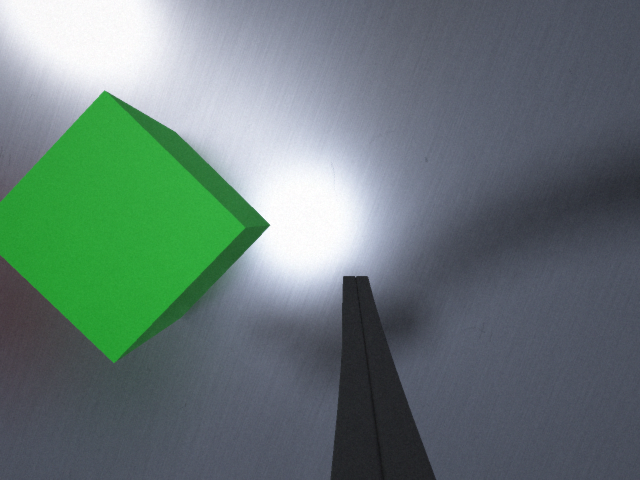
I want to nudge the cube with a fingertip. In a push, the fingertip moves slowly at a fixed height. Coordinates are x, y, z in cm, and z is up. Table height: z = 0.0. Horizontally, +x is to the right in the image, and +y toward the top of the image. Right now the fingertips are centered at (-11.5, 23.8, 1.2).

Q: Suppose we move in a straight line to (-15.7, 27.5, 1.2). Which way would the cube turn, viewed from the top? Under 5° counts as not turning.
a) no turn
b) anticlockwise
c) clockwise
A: b

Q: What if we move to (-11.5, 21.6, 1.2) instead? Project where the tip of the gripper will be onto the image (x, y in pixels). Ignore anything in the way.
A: (354, 359)
